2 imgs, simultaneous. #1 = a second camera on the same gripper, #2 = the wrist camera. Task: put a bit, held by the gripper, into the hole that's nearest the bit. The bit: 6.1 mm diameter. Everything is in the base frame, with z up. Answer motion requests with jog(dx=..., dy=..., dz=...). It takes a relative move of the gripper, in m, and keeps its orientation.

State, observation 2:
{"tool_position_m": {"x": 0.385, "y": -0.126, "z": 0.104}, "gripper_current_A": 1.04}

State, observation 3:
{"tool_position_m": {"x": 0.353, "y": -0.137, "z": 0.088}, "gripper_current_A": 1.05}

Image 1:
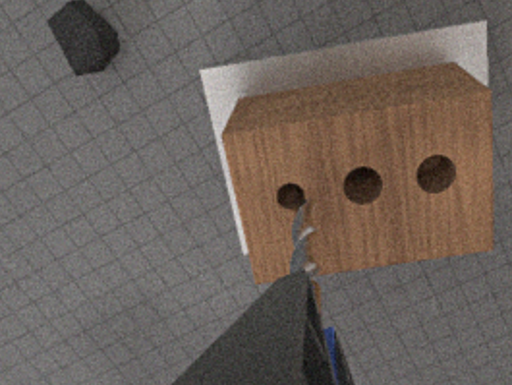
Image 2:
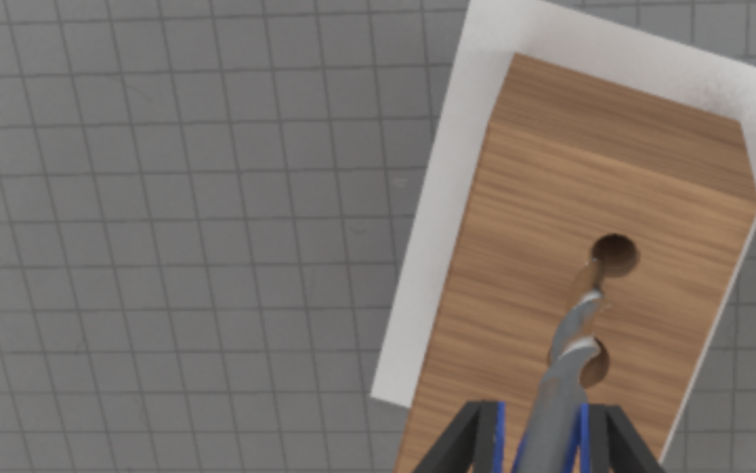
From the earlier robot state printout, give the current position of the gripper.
{"x": 0.353, "y": -0.137, "z": 0.088}
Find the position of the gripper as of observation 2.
{"x": 0.385, "y": -0.126, "z": 0.104}
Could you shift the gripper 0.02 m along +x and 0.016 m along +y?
jog(dx=0.020, dy=0.016, dz=0.000)
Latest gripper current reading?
1.05 A
